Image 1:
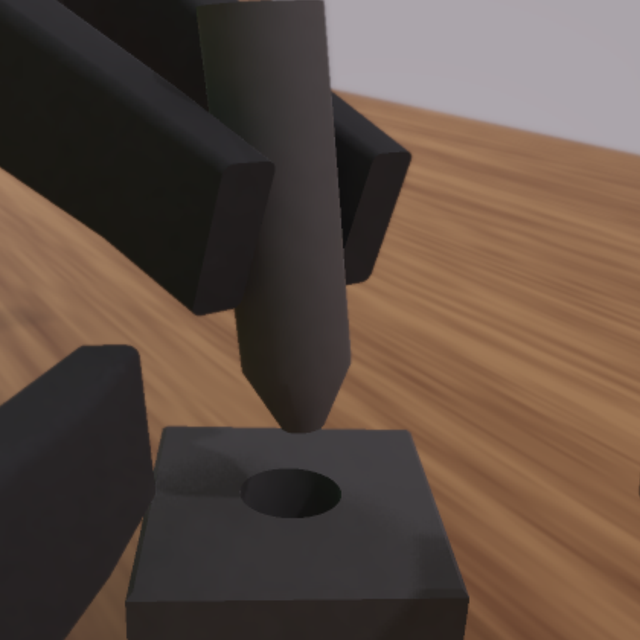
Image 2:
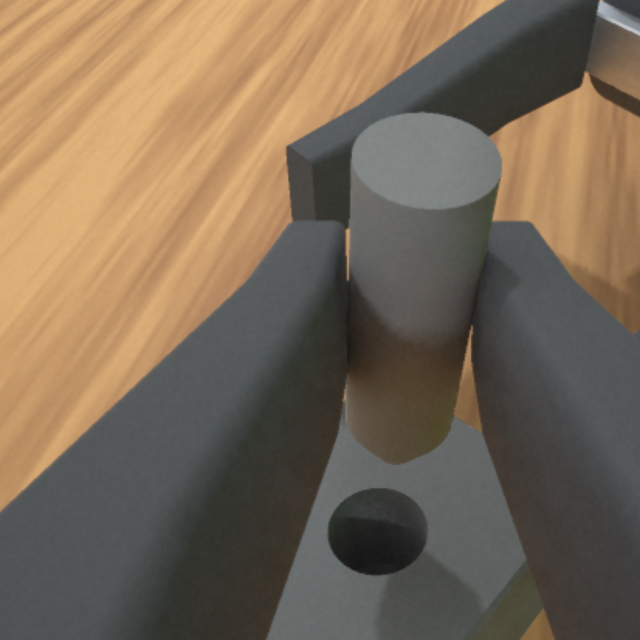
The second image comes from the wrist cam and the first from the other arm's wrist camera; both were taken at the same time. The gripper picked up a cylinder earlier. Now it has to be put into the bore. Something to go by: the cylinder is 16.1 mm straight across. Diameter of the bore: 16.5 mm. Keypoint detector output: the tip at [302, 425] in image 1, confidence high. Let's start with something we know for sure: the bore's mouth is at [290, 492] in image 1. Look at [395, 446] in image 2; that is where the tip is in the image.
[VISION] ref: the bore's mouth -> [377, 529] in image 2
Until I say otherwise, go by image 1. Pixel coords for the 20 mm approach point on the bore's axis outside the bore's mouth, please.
[295, 378]
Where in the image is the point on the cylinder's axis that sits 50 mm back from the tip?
[267, 67]
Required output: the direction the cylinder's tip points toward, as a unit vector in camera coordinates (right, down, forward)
[0.06, 0.92, 0.39]
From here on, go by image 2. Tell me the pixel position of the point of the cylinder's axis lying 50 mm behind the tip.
[421, 210]
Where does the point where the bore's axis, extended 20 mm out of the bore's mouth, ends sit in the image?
[374, 453]
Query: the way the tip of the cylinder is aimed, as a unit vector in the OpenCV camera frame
[-0.06, 0.67, 0.74]
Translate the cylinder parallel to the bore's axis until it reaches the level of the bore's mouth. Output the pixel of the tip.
[396, 502]
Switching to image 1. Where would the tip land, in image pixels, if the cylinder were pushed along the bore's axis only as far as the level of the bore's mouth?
[298, 510]
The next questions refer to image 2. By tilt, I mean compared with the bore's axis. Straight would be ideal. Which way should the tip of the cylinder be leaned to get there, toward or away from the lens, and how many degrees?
Toward the lens, 7°
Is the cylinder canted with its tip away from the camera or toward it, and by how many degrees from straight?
Tip away from the camera, 7°
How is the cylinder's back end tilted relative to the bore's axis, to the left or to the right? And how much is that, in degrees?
Right, 4°
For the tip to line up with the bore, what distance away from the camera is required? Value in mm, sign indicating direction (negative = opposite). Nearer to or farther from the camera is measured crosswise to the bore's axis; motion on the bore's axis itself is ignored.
-5.2
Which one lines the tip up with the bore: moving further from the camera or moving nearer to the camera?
Nearer
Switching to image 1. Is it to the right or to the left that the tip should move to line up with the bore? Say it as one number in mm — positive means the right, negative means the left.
-1.4
